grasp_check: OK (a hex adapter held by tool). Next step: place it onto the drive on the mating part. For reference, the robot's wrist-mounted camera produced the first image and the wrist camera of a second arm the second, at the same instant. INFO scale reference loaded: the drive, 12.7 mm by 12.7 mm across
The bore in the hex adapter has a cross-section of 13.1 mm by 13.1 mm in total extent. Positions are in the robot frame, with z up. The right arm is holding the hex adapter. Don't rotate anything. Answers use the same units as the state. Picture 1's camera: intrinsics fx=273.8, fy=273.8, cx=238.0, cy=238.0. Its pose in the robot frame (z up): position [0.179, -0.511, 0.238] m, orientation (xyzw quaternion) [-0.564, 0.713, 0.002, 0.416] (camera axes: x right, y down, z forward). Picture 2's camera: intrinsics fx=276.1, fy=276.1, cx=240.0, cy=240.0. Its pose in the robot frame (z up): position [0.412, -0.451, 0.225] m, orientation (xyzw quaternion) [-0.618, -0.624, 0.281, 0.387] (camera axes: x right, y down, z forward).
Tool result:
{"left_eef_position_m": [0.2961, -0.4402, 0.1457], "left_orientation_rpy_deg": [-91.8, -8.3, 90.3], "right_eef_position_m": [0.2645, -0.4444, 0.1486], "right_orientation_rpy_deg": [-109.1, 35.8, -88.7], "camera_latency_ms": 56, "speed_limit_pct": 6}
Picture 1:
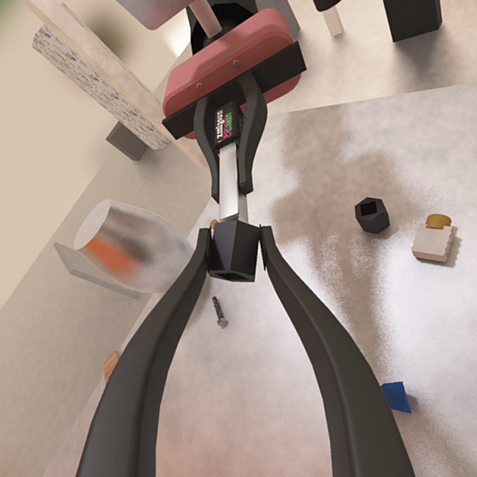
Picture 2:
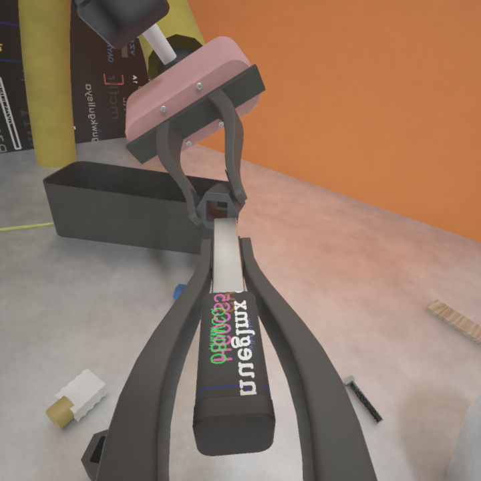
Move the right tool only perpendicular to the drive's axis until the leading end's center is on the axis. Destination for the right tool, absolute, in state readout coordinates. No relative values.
[0.2646, -0.4388, 0.1441]
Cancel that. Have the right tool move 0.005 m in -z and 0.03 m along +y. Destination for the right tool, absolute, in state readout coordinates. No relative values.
[0.2645, -0.4144, 0.1436]
